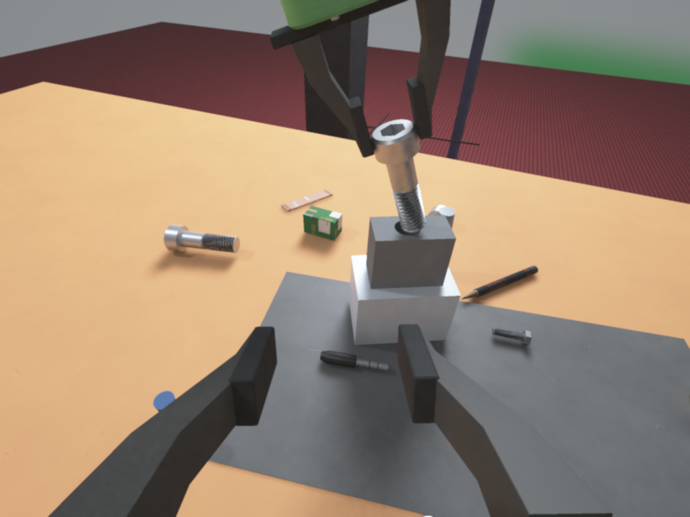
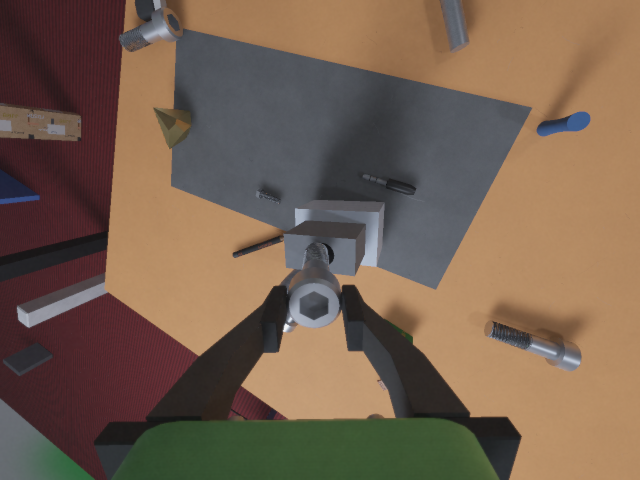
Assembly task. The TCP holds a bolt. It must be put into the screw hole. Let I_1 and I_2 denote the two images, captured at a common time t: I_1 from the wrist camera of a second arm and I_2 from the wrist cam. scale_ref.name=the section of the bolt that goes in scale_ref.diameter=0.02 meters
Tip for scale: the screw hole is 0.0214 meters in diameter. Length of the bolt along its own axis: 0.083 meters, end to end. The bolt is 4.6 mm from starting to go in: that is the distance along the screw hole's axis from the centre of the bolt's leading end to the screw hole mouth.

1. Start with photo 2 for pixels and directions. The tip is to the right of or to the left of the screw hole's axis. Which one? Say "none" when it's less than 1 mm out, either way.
left

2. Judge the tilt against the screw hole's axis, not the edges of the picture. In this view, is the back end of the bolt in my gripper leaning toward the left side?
No

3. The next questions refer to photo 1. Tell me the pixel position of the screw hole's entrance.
(407, 227)

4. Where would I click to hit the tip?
(413, 225)

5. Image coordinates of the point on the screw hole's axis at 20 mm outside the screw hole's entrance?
(411, 206)

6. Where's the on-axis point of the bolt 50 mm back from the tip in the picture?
(401, 172)

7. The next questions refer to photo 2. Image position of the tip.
(316, 252)

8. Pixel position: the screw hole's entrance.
(322, 254)

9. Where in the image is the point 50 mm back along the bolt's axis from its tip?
(315, 278)

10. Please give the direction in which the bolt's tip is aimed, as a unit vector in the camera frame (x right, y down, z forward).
[0.00, -0.29, 0.96]

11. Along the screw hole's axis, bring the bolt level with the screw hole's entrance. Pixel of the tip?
(318, 251)

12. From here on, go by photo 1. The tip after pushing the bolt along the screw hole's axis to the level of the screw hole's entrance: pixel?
(412, 229)
